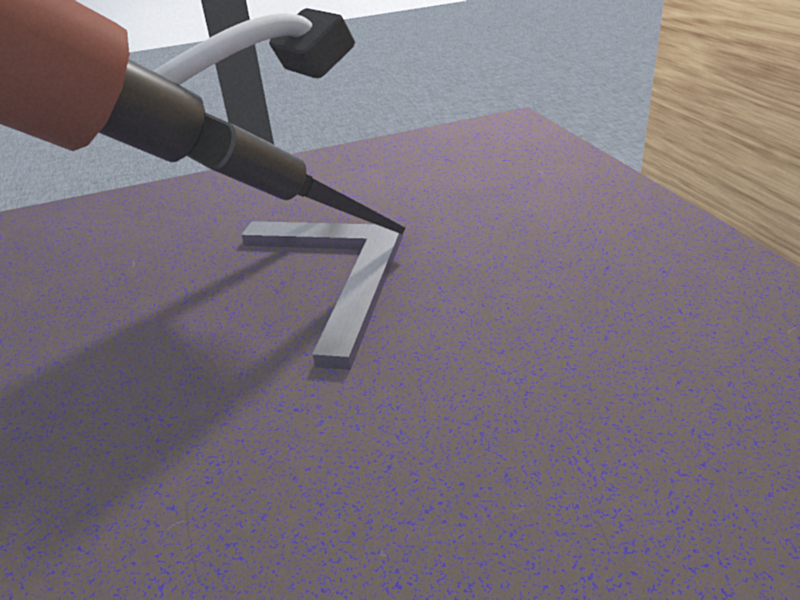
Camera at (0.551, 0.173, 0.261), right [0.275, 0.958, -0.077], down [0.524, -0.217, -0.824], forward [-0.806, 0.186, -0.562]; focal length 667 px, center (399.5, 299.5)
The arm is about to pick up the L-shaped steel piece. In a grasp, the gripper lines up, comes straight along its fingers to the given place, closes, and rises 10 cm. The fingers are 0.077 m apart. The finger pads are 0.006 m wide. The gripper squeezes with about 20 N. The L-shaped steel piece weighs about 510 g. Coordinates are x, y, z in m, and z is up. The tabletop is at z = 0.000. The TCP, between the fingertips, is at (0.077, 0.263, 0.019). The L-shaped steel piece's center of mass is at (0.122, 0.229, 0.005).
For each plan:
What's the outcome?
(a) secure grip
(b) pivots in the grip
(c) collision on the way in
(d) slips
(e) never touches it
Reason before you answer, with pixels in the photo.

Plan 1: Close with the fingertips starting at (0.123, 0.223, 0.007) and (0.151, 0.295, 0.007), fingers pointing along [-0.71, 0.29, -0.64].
Open fingertips: (333, 265) and (436, 263)
Their height above the table: 0.007 m
Way in: clear.
The fingers overlap it by 0.009 m from their tips.
Width at the pads: 0.023 m
Once gripped, the pads press on it head-on.
Weight: about 510 g
Center of mass: (340, 265)
The pads can hold that.
Answer: a
